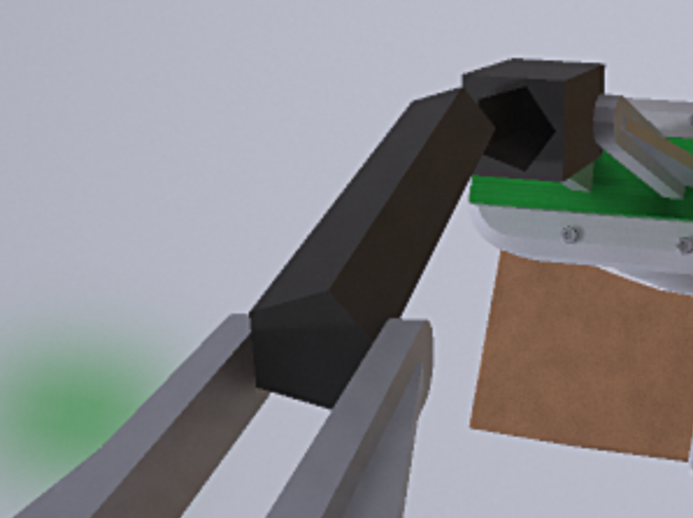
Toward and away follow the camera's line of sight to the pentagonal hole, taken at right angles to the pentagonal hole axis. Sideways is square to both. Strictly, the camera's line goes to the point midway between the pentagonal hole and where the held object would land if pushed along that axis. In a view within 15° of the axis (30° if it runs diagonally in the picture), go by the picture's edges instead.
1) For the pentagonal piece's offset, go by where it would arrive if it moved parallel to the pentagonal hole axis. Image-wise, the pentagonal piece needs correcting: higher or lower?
Lower
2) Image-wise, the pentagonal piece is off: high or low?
High
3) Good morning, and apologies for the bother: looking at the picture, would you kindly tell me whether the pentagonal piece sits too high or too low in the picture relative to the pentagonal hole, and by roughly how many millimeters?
Too high, by 5.2 mm
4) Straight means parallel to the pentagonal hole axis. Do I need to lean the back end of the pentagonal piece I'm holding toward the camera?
No.
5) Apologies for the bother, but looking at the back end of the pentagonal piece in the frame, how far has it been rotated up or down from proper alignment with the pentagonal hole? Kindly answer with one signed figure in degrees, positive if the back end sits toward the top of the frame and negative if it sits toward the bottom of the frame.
-12°
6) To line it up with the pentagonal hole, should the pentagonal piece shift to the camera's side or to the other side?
the camera's side
